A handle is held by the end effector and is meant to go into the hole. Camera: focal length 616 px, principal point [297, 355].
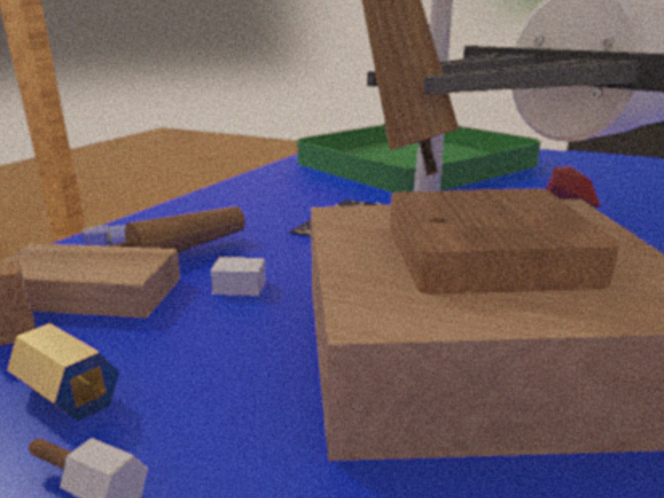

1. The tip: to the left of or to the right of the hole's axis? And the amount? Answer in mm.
Left, 4.0 mm

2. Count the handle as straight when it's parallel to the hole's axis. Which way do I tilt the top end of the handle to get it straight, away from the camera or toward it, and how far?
Toward the camera, 11 degrees

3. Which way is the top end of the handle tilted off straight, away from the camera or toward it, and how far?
Away from the camera, 11 degrees

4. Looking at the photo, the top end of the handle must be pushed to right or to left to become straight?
right

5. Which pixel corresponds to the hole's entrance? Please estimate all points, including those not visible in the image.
[438, 219]

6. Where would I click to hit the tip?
[432, 174]

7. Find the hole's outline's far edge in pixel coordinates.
[438, 217]

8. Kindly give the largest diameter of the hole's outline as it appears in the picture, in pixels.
17 px

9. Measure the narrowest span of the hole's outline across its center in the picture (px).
5 px

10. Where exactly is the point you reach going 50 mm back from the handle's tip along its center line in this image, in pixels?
[399, 38]

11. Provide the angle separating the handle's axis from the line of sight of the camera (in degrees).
88°

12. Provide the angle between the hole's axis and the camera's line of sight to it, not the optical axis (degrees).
73°

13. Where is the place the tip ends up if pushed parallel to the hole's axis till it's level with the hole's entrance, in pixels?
[428, 219]
